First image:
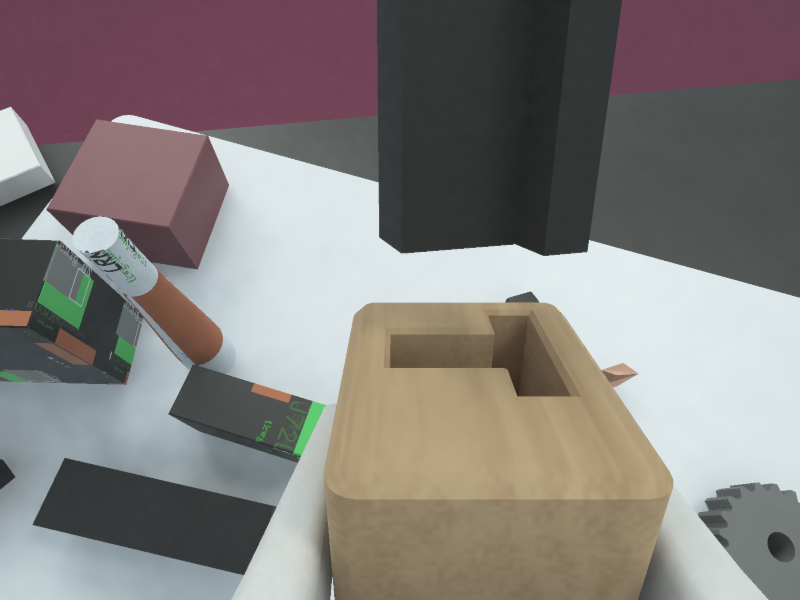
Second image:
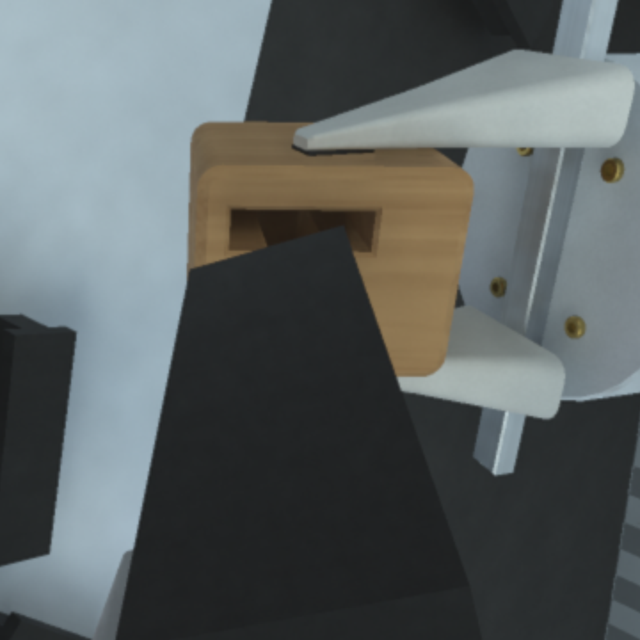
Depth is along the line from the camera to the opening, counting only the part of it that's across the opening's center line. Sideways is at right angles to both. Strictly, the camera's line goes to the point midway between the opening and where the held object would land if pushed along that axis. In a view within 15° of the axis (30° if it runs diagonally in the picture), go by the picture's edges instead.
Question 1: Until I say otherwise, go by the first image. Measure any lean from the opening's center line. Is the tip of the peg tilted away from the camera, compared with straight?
No
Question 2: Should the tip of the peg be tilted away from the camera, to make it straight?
Yes
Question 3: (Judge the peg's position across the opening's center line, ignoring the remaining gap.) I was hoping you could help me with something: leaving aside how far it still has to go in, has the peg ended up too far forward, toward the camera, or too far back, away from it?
back
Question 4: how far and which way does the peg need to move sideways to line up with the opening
1.5 mm right
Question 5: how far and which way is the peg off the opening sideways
1.5 mm left
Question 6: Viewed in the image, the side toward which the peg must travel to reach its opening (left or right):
Right
